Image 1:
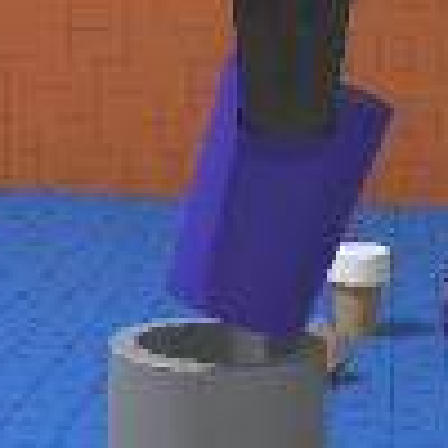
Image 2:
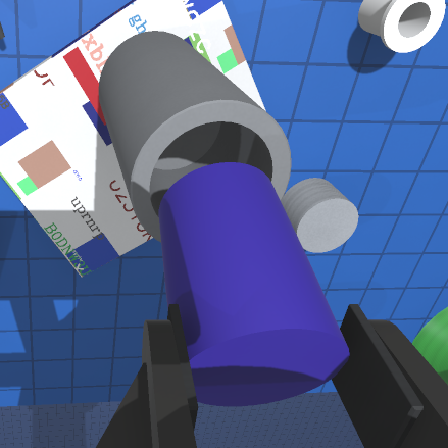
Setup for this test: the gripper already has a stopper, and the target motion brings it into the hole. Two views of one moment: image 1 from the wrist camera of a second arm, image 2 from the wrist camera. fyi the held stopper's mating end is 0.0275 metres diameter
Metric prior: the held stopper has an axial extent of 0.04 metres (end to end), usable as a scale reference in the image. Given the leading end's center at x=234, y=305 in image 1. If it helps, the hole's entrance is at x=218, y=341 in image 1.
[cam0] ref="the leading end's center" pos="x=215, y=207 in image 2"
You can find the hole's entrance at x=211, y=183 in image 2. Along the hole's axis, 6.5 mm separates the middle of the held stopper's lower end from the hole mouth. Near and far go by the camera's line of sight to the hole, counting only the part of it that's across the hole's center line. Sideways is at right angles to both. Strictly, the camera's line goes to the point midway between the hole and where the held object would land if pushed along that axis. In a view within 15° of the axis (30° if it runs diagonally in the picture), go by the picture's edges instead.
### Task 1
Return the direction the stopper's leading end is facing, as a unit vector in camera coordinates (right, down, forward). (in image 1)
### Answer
[-0.31, 0.92, 0.22]
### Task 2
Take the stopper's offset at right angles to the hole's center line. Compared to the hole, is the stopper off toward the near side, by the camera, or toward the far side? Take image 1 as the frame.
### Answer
Toward the near side, 0.6 mm.
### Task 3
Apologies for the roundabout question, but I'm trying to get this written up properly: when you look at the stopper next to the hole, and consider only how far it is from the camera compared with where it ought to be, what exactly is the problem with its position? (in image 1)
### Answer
It's too close to the camera
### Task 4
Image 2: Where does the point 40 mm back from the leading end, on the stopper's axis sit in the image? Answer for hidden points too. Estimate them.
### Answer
x=260, y=371
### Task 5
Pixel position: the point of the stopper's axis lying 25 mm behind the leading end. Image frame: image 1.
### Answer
x=281, y=166
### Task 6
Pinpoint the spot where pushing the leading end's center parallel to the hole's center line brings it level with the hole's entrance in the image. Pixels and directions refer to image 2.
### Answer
x=207, y=193
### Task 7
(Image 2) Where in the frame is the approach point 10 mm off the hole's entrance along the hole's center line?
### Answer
x=224, y=203
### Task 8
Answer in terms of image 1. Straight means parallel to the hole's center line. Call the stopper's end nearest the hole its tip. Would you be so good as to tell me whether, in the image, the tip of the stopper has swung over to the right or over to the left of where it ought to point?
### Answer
It has swung 17° over to the left.
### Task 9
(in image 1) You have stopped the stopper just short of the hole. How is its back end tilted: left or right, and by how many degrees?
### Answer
Right, 17°
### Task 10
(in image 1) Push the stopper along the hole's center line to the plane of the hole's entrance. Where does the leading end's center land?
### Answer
x=233, y=342
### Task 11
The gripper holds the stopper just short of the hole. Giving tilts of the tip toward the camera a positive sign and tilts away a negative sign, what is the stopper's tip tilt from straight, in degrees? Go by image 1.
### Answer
-3°
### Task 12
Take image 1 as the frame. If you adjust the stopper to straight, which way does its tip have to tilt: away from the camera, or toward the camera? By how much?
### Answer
Toward the camera, 3 degrees
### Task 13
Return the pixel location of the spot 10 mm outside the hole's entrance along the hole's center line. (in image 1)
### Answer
x=219, y=284
